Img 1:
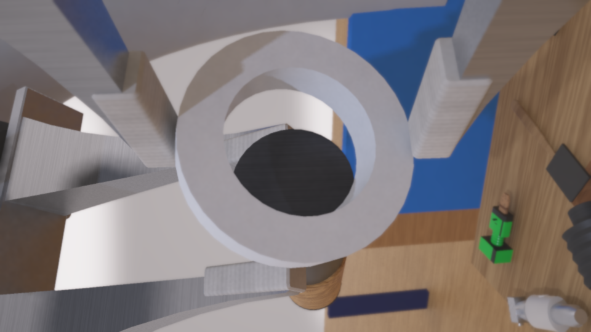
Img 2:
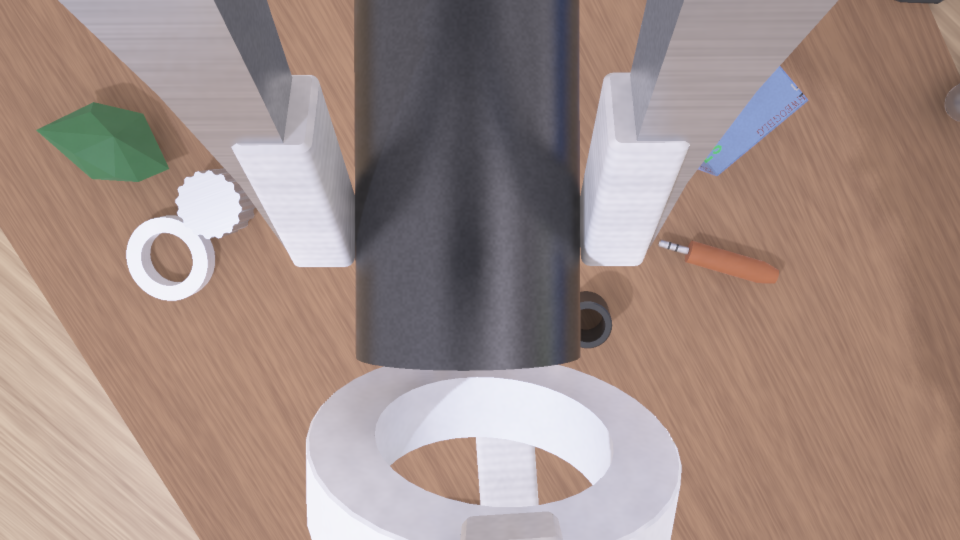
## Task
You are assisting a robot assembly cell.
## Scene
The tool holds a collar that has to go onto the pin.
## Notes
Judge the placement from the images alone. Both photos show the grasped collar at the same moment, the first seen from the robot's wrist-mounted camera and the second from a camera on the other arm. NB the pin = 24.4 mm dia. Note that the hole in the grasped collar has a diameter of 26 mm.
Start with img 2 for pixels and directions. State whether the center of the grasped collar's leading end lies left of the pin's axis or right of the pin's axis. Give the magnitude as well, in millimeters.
right, 2.8 mm
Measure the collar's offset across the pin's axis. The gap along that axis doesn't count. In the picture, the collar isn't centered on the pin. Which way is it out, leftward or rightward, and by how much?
Rightward, 2.8 mm
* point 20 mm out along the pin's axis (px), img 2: [469, 537]
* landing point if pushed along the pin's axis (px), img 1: [292, 171]
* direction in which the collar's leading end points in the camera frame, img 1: [-0.26, 0.29, 0.92]
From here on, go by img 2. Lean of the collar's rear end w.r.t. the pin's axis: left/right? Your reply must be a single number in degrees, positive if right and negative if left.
-4
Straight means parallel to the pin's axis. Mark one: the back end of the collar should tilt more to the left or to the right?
right
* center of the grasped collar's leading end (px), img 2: [494, 432]
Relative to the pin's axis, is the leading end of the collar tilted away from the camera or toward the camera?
toward
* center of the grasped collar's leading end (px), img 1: [289, 154]
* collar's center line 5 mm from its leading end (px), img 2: [491, 471]
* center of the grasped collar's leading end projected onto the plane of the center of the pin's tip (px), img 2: [494, 354]
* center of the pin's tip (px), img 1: [292, 184]
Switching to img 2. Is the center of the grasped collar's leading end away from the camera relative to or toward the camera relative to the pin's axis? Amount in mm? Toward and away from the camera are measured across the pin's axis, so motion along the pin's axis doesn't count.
away, 0.1 mm
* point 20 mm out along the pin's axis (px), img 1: [283, 143]
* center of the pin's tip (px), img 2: [468, 355]
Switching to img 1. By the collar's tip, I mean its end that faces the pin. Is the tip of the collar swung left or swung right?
It's swung left.
